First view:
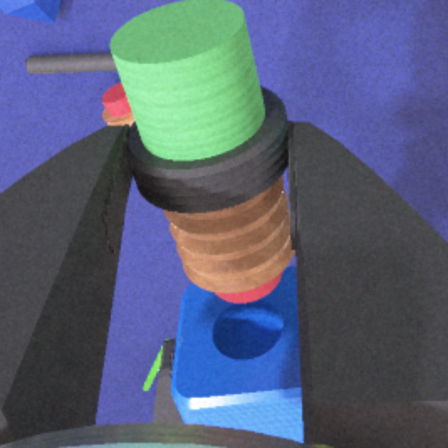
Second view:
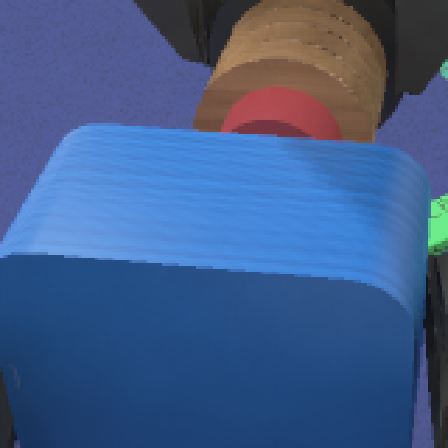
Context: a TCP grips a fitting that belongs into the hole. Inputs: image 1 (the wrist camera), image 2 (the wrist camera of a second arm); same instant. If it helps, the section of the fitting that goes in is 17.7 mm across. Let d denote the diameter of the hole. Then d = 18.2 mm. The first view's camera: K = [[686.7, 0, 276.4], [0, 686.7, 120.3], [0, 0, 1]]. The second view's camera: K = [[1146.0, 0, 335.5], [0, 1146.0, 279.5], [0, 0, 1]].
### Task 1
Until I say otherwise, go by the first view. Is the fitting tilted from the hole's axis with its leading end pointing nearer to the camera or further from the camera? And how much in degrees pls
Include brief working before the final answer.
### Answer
Leading end at [246, 274]
50 mm back along its center line: [196, 96]
If it were straight, that would be at [197, 101]
The difference has a component of 5.5 px further from the camera
At about 2.77 px/mm, that's 5.5 / 2.77 = 2.0 mm
Its tail end leans asin(2.0 / 50) = 2° that way, so its leading end points nearer to the camera
=> Nearer, 2°
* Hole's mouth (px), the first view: [247, 328]
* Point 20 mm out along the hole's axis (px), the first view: [231, 275]
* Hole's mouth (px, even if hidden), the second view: [217, 255]
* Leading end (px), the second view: [272, 172]
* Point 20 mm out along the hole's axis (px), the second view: [247, 168]
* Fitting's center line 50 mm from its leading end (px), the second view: [321, 22]
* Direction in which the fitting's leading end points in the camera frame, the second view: [-0.13, 0.60, -0.79]
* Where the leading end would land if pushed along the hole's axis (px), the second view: [245, 258]
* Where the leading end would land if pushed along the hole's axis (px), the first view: [261, 326]
